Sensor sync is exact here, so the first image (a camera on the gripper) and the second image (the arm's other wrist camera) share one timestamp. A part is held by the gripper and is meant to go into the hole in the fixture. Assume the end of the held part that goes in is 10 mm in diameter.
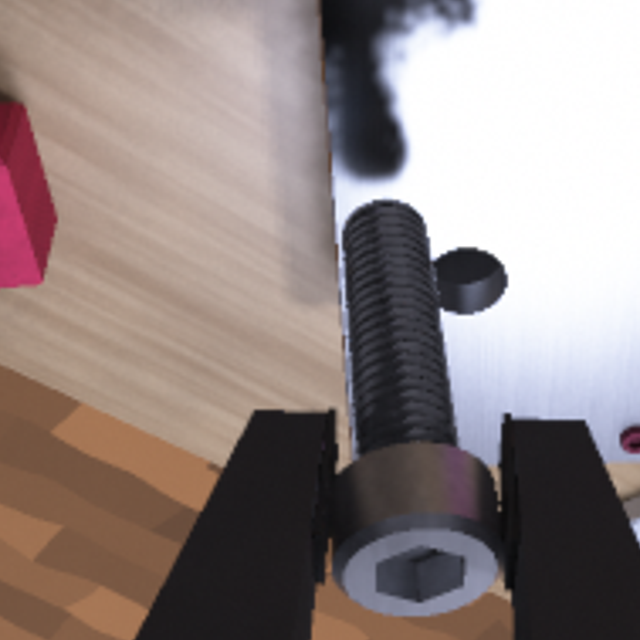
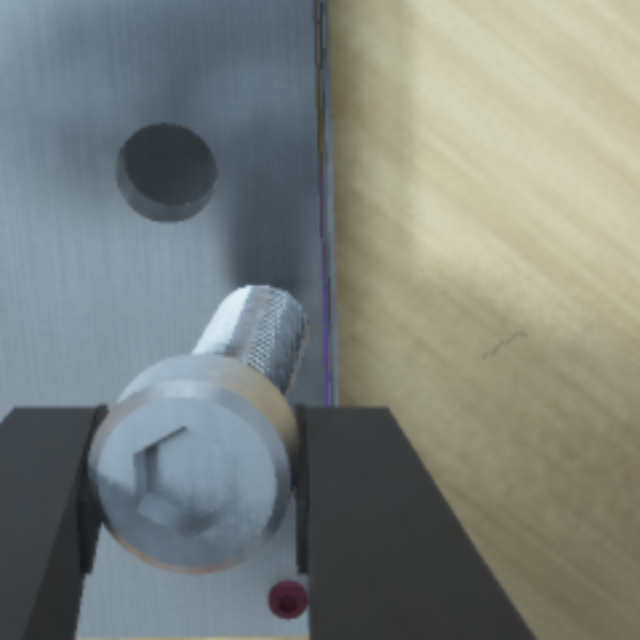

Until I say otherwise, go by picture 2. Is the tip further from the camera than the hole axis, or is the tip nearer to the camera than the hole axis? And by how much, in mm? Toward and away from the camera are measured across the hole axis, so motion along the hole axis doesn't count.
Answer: further, 10.8 mm
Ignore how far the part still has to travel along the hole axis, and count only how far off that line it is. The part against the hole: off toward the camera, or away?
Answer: away
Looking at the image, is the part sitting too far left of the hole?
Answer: No
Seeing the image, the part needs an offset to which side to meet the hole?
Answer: The left
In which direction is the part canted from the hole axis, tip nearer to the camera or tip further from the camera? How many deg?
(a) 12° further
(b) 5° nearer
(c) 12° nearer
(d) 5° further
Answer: d
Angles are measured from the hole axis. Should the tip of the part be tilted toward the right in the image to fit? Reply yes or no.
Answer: no
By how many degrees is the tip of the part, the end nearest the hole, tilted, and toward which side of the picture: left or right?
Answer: 6° to the right
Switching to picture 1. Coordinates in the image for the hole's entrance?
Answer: [466, 281]
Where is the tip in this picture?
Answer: [384, 231]
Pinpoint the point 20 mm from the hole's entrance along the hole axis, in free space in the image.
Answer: [473, 385]
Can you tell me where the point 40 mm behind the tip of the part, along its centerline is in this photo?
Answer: [414, 515]
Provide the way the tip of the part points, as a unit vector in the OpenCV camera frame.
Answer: [-0.08, -0.74, 0.66]
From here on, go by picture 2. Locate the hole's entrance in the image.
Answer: [166, 173]
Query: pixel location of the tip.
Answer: [261, 330]
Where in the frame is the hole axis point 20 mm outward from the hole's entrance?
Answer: [144, 229]
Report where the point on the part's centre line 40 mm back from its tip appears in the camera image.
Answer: [199, 456]
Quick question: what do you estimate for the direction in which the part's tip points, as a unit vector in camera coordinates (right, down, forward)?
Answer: [0.11, -0.30, 0.95]
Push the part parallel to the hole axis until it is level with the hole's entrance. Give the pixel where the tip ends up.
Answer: [265, 300]
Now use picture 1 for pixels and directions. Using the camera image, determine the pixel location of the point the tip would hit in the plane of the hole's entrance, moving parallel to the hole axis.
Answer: [385, 186]
